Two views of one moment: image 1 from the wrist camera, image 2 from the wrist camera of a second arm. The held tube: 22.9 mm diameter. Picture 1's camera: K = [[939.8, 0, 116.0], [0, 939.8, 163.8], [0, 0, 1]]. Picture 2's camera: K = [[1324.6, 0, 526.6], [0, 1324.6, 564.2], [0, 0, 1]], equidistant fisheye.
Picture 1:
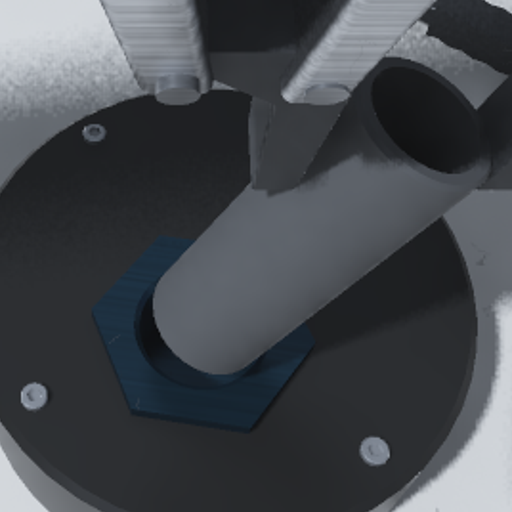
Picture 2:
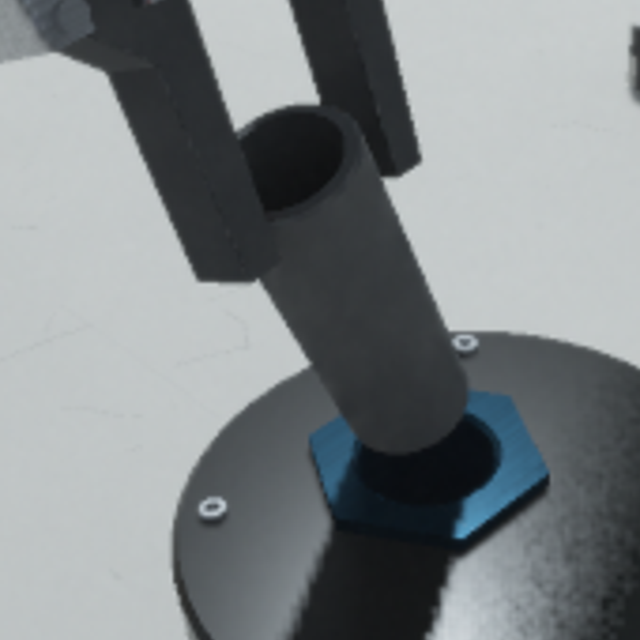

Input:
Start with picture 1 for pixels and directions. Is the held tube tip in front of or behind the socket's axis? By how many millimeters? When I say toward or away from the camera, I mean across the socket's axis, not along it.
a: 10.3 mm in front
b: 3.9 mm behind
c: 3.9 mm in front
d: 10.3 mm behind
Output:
c

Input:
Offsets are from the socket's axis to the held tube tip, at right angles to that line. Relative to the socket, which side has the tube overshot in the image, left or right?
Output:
Right

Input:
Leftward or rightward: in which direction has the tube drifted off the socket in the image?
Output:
Rightward

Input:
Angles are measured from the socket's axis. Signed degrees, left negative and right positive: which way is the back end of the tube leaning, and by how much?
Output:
+22°

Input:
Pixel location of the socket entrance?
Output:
(202, 325)

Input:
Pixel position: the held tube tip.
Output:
(207, 316)

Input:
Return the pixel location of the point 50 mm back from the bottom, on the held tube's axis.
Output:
(363, 176)

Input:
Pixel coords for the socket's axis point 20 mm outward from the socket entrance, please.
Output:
(210, 276)

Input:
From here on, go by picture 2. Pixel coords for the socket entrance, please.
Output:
(426, 453)

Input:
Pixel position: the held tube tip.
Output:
(406, 396)

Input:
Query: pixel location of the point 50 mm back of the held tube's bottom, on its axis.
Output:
(316, 225)

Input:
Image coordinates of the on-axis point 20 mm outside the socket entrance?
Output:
(423, 366)

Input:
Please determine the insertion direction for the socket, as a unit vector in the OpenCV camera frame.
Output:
[-0.03, 0.69, 0.73]

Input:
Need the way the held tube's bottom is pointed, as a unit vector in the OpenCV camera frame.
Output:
[0.19, 0.40, 0.90]

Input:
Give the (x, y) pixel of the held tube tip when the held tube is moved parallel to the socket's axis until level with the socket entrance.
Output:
(408, 445)

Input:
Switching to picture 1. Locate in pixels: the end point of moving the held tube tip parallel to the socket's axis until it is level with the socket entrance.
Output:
(203, 343)
